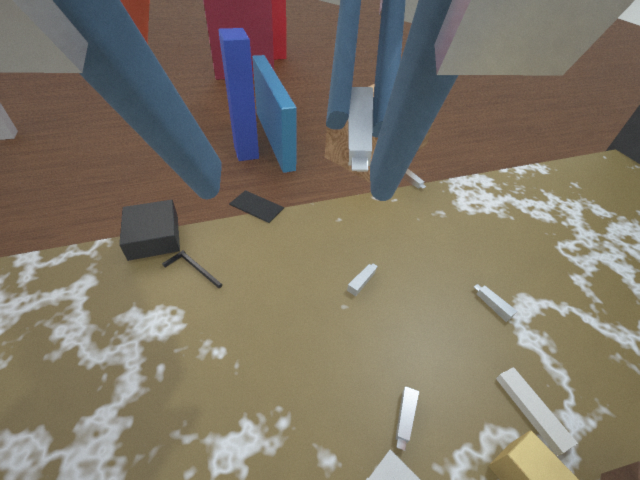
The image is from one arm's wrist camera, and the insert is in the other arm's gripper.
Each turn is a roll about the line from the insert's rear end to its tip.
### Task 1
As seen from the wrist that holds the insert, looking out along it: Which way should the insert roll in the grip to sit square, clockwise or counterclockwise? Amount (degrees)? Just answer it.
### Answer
counterclockwise, 14°
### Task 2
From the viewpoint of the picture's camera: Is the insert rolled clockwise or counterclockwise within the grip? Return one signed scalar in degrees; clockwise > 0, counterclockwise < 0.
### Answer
-14
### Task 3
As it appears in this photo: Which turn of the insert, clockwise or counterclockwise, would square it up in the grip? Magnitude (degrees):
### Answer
clockwise, 14°
